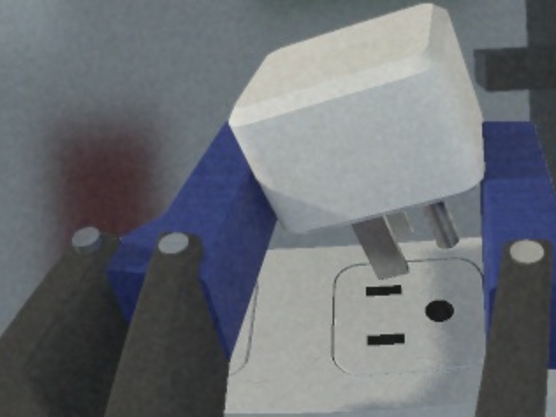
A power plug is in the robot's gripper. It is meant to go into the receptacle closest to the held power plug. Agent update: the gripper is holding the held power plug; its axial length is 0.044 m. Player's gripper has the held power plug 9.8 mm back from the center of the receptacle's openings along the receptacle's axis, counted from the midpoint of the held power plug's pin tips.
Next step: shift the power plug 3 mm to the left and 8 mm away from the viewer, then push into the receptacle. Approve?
Not yet. That move goes the wrong way. Swing the power plug's tail end 16.4° to the right and 9.5° toward the viewer, pivoting on its tip. Turn it 4.9° anticlockwise, as seen from its tail end. Shift the power plug 3 mm to the left and 8 mm toward the viewer. Then push it straight in.

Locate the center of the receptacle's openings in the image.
(410,312)

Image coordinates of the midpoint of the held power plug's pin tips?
(421,249)

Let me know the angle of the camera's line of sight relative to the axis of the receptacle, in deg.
38.4°

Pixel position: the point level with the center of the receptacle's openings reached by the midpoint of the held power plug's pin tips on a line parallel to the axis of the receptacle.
(423,281)
